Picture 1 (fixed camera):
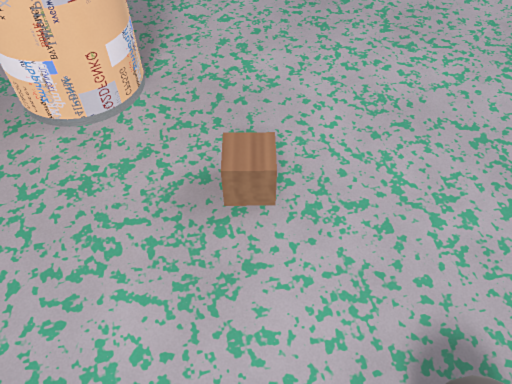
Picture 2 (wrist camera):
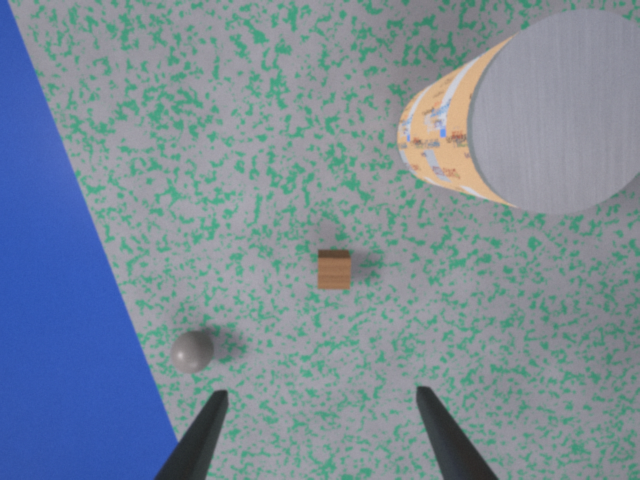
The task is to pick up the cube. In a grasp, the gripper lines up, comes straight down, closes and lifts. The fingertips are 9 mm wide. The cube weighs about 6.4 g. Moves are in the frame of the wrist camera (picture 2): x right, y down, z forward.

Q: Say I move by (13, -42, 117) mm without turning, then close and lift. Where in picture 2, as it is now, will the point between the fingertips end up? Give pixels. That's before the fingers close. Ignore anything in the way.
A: (340, 259)

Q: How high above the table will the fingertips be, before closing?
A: 16 mm

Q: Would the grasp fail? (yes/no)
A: no
